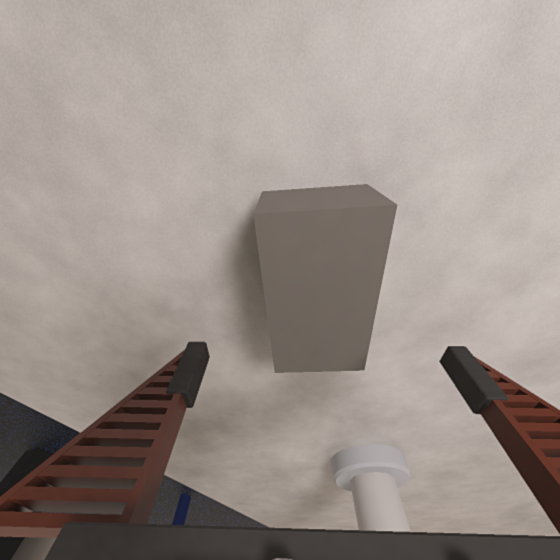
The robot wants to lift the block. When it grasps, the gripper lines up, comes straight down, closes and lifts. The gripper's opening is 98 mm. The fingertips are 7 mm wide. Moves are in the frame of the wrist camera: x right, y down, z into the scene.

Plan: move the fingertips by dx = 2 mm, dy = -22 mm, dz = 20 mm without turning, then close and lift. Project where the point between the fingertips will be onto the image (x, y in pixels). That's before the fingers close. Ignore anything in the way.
(321, 296)

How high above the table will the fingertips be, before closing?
29 mm

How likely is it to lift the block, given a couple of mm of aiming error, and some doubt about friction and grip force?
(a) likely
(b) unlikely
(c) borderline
a

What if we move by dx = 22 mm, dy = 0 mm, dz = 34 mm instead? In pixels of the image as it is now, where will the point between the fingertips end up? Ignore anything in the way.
(352, 333)

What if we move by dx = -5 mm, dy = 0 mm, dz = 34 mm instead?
(303, 333)

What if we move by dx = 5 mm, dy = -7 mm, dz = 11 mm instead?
(330, 330)

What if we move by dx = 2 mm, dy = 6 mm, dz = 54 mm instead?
(312, 334)

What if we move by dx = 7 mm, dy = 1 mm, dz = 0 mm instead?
(341, 355)

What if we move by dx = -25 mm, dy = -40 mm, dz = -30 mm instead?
(257, 246)

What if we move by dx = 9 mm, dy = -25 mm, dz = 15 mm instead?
(337, 291)

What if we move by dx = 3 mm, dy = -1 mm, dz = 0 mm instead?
(332, 350)
